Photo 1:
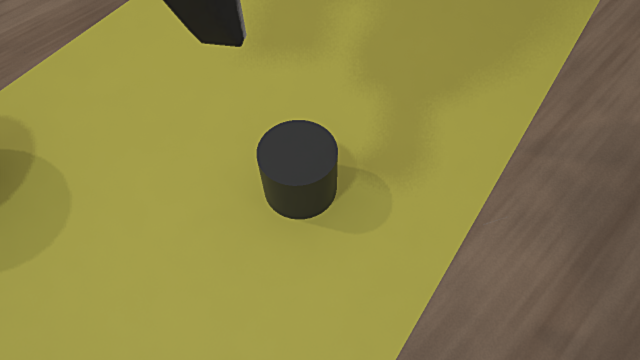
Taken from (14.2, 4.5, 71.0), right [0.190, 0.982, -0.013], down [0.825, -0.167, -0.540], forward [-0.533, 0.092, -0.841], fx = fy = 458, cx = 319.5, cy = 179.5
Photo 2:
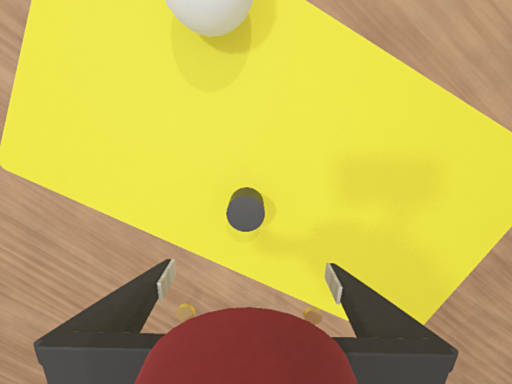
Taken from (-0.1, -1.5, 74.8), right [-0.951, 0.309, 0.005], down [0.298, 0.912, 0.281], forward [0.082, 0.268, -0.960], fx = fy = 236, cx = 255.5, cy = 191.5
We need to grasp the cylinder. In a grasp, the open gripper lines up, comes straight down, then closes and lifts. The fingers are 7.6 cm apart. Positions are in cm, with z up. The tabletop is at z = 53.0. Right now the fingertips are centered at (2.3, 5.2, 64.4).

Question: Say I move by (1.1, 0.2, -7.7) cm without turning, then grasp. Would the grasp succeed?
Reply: No.

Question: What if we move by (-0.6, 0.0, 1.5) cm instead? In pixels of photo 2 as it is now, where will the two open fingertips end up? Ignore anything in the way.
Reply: (177, 282) and (347, 286)

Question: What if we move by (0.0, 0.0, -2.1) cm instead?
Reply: (187, 246) and (315, 249)

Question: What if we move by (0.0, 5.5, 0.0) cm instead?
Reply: (214, 346) and (347, 348)

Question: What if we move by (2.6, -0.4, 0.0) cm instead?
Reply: (126, 273) and (275, 277)
